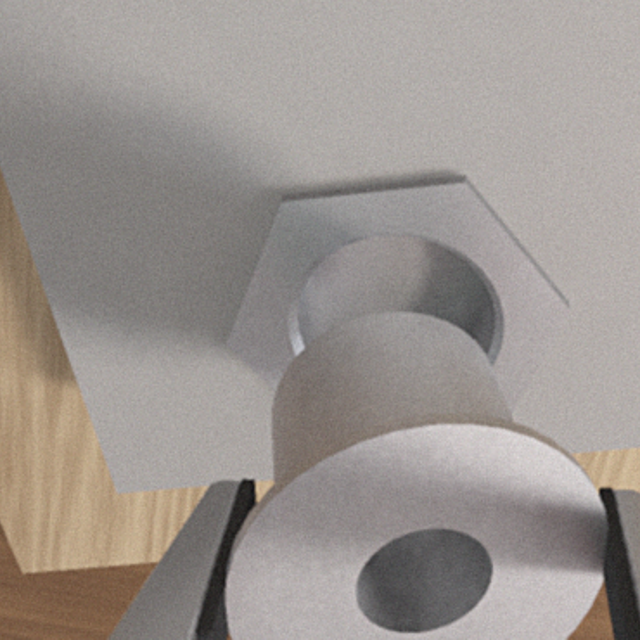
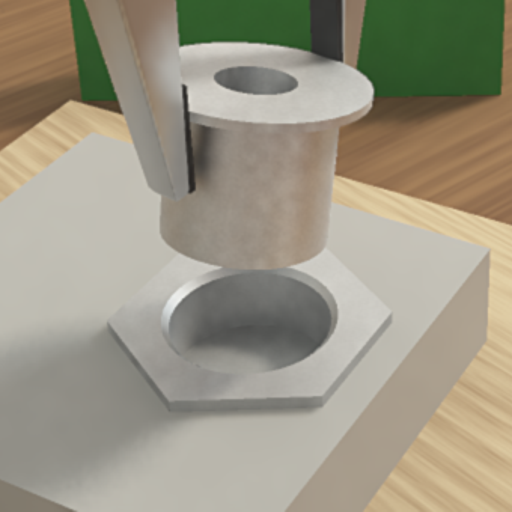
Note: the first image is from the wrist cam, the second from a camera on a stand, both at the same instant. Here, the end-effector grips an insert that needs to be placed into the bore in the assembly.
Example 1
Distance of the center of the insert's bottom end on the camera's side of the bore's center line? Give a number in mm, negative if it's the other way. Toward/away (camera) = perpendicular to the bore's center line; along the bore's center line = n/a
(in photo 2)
0.0

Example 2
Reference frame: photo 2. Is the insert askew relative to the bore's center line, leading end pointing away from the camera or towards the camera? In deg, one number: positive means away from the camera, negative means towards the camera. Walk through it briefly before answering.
If it were straight, the insert would be seen about 55° from end-on
It's seen about 65° from end-on
Its back end leans 65 - 55 = 10° away from the camera, so its leading end points towards the camera
Answer: -10
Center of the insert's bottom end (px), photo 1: (386, 409)
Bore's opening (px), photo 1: (396, 327)
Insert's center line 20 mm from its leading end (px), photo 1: (407, 505)
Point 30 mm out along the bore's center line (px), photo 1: (382, 447)
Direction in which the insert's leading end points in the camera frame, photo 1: [-0.20, -0.40, 0.90]
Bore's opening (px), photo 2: (249, 316)
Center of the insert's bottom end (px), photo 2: (244, 231)
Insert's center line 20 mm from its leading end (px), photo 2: (251, 140)
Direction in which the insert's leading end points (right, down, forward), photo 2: [-0.11, 0.92, 0.37]
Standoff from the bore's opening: 21.6 mm
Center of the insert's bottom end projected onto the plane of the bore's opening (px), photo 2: (249, 316)
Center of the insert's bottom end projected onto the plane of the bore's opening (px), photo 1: (395, 327)

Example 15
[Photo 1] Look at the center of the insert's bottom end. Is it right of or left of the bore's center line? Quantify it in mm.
0.0 mm
